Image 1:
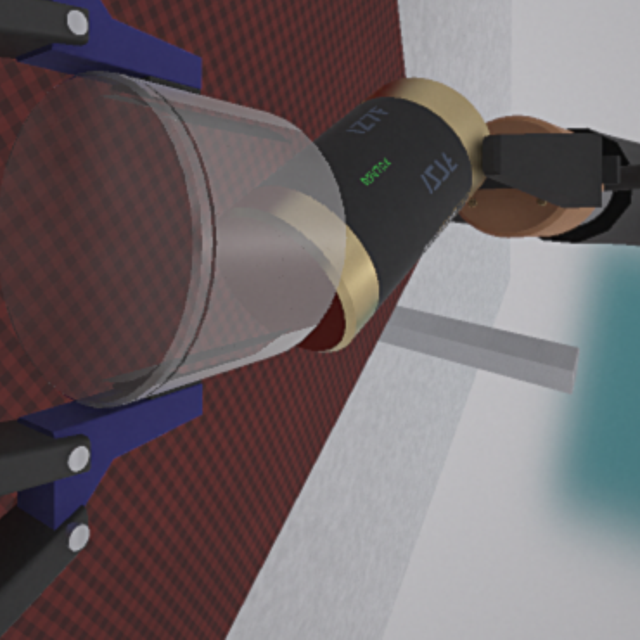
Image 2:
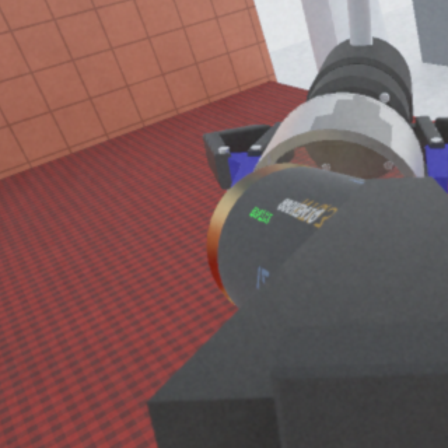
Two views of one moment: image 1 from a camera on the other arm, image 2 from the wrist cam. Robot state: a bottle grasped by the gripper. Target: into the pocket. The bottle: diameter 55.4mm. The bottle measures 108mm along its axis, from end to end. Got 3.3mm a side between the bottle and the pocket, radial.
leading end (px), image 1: (274, 286)
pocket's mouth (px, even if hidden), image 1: (234, 234)
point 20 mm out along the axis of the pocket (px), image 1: (275, 233)
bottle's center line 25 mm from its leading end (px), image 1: (321, 241)
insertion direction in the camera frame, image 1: [-0.64, 0.00, -0.77]
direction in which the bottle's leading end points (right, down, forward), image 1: [-0.66, 0.55, -0.52]
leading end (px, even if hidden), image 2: (284, 241)
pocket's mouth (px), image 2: (335, 218)
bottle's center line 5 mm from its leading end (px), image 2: (289, 244)
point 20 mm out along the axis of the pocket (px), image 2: (330, 242)
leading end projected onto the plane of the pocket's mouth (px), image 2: (292, 218)
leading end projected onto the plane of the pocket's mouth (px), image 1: (236, 292)
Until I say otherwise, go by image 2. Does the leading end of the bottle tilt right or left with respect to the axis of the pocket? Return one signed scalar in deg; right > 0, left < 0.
-26
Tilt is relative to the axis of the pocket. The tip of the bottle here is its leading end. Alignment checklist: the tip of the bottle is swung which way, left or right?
left
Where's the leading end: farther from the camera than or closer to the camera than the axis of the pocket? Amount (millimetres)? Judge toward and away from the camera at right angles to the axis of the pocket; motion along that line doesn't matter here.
5.4 mm farther
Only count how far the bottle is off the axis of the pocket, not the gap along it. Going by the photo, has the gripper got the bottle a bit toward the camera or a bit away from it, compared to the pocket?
A bit away from the camera, 5.4 mm.
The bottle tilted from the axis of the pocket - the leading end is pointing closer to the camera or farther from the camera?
farther
